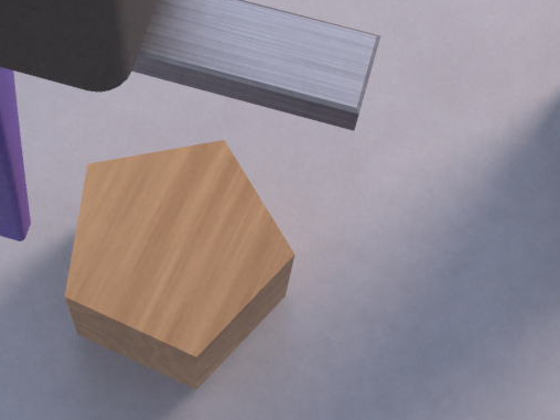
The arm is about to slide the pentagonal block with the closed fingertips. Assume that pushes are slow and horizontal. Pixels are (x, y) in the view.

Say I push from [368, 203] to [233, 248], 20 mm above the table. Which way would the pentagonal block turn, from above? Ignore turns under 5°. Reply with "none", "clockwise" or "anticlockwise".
none
